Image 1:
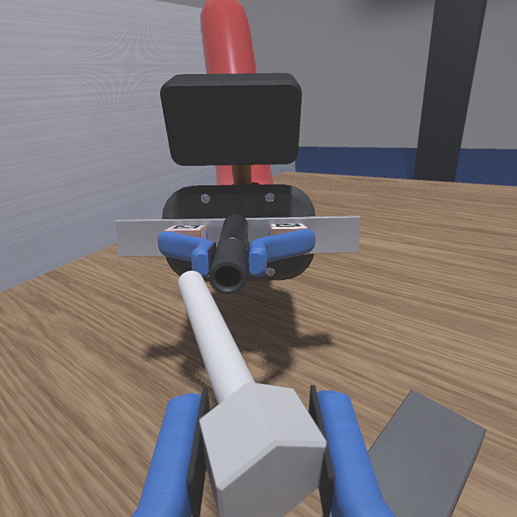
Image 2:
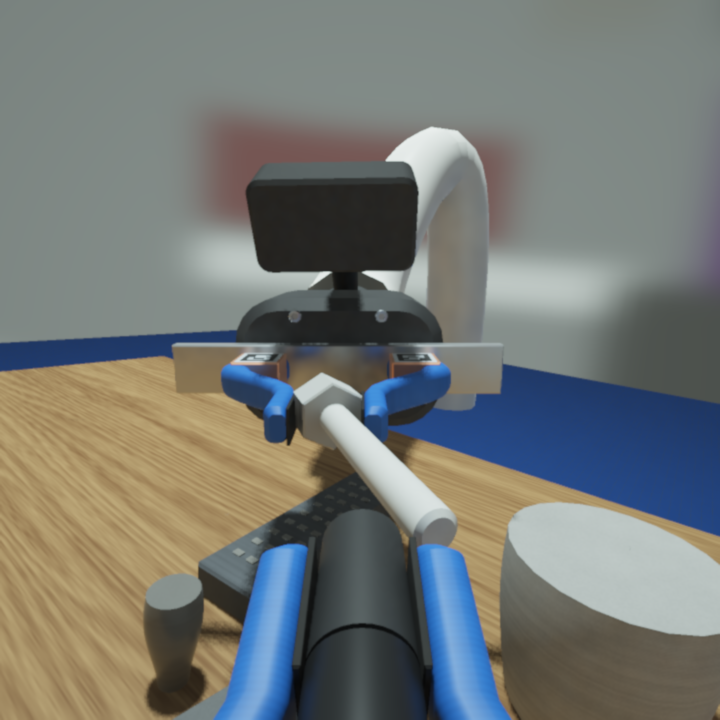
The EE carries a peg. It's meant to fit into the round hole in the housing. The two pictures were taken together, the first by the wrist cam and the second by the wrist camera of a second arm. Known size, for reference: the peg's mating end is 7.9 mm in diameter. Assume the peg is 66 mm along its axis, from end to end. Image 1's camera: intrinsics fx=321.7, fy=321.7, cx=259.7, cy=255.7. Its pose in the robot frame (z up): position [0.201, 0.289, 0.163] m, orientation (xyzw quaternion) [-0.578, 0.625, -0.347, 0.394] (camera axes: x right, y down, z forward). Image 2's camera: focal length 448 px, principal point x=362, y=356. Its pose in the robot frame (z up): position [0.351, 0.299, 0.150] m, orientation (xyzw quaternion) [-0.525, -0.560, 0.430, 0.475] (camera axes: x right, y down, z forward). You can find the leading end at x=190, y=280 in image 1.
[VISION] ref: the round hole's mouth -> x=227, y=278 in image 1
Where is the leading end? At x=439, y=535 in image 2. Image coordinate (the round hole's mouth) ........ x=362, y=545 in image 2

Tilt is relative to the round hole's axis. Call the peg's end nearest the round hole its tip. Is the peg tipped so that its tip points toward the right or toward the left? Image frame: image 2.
Its tip points toward the right.

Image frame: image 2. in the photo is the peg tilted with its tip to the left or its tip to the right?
right

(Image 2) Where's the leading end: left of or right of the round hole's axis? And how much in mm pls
right, 12 mm

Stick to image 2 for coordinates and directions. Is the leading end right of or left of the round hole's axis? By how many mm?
right, 12 mm

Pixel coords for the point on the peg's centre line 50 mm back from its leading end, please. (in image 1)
x=240, y=402

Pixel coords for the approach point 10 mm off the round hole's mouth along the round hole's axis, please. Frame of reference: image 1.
x=225, y=295

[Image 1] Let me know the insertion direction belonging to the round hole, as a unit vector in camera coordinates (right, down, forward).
[-0.02, -0.41, 0.91]

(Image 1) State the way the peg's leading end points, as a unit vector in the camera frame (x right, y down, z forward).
[-0.37, -0.38, 0.85]

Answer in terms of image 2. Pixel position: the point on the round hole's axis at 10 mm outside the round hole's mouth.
x=362, y=508

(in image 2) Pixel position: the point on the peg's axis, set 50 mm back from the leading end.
x=338, y=423

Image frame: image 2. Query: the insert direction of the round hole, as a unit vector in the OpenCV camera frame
[0.00, 0.22, -0.98]

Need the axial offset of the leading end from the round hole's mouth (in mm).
2 mm

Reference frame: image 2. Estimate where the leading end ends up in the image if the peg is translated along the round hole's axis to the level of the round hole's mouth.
x=440, y=542

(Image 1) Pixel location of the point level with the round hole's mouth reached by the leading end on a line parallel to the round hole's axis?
x=191, y=278

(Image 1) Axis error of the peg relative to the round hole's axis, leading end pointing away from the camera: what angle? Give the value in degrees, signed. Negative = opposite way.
6

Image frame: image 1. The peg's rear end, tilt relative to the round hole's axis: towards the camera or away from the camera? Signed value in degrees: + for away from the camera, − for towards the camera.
-6

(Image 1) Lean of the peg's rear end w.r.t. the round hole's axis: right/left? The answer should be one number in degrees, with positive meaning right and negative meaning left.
20
